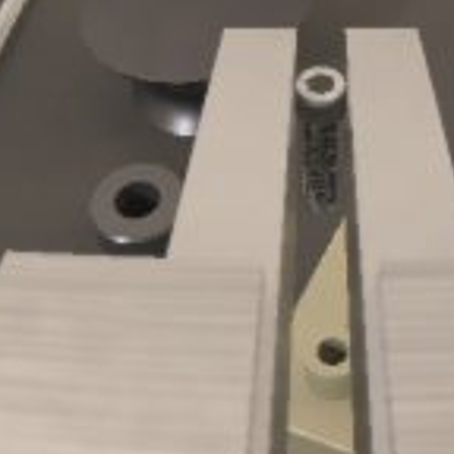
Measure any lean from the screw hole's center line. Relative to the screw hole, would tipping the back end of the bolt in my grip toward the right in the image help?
No

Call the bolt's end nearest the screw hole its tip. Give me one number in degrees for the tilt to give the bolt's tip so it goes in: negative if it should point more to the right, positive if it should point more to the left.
-3°

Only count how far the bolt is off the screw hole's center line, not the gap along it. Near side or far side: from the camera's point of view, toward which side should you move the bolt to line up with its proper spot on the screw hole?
Near side

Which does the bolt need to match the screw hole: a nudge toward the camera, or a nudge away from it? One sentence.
It needs a nudge toward the camera.
